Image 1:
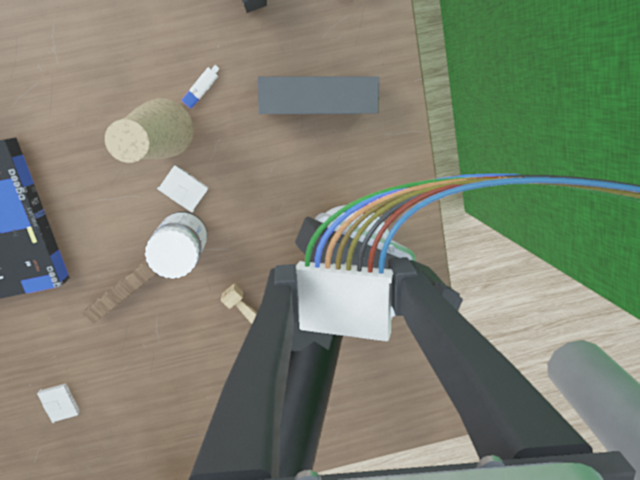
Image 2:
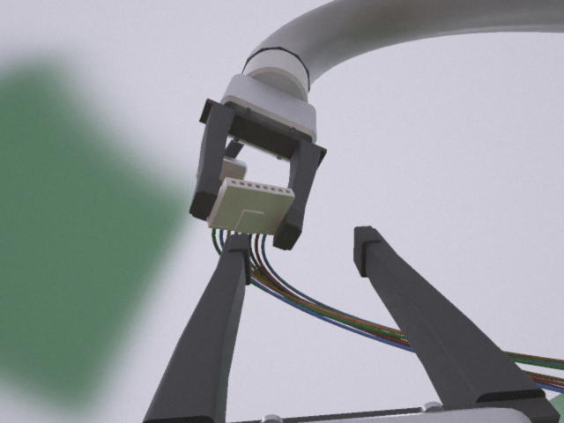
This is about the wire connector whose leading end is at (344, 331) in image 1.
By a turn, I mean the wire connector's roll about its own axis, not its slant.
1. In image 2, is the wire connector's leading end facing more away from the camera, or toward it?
toward
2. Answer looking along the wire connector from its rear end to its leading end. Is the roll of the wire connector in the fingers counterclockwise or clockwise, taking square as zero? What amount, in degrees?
21 degrees clockwise
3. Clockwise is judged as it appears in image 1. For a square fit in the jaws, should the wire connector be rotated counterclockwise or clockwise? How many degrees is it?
21 degrees counterclockwise
